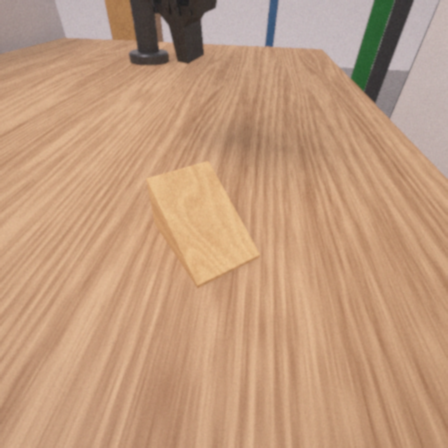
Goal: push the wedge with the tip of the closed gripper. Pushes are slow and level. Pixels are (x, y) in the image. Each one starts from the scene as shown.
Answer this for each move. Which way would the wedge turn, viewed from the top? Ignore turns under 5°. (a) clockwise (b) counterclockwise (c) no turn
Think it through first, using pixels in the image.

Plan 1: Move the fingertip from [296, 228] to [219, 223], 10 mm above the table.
Center of mass: [196, 217]
Looking along the push, its line passes 1 mm left of the center of mass.
The fingertip meets that side 37° from head-on, so it slides along it, and the force ends up left of the center of mass.
That turns it clockwise.
Answer: a

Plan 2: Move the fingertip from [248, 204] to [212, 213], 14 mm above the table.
Center of mass: [196, 217]
Looking along the push, its line passes 1 mm right of the center of mass.
That leaves almost no lever to turn it.
Answer: c
